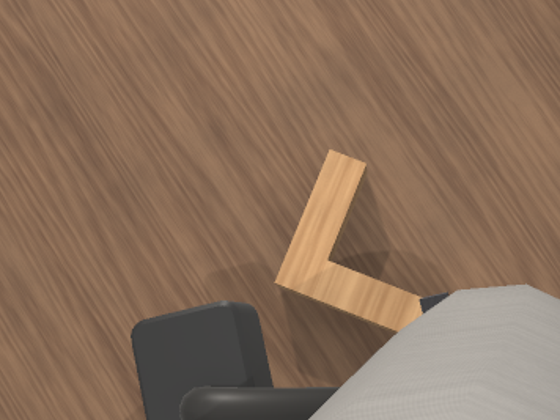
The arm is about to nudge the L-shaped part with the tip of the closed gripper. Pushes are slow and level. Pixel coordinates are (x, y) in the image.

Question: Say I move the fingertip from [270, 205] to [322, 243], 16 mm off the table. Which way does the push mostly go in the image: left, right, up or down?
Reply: right

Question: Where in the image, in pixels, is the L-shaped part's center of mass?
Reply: [349, 263]

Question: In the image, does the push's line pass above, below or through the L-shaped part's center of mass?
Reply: Through it

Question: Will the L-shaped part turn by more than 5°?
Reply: No
